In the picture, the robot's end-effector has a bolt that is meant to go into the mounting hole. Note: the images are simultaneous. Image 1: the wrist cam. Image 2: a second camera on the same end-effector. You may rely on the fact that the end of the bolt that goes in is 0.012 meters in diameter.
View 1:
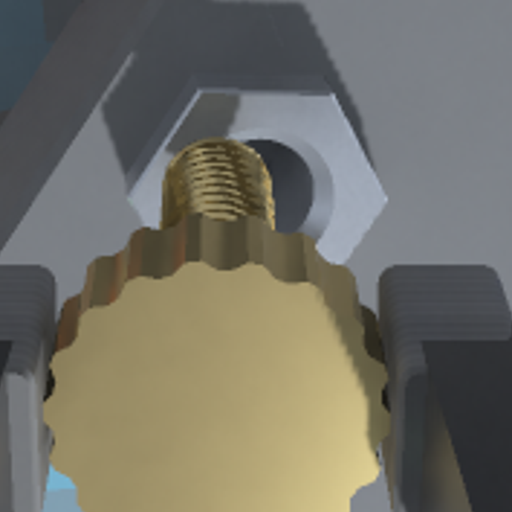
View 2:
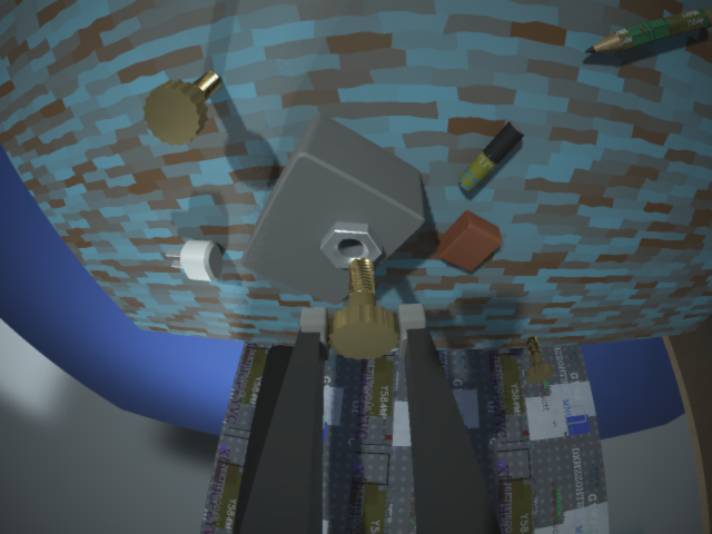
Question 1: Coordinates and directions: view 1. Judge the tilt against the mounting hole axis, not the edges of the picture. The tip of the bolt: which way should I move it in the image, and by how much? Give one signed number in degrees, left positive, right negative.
6.7°

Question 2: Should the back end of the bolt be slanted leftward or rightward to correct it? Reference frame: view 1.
It should be slanted rightward.

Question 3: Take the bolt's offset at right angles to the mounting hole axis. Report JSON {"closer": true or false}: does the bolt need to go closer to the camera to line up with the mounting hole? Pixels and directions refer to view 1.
{"closer": false}

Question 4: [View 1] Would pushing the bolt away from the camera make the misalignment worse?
No

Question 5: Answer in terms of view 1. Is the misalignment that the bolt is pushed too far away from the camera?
No

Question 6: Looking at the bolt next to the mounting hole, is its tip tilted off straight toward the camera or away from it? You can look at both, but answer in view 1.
Its tip is tilted off toward the camera.

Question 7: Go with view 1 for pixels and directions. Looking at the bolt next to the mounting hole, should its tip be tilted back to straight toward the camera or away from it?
Its tip should be tilted back away from the camera.

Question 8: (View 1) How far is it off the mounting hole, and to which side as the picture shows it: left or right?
4.0 mm to the left

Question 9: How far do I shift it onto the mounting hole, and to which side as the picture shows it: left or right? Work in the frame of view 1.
4.0 mm to the right

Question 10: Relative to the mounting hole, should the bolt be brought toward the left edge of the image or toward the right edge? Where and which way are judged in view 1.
It should be brought toward the right edge.
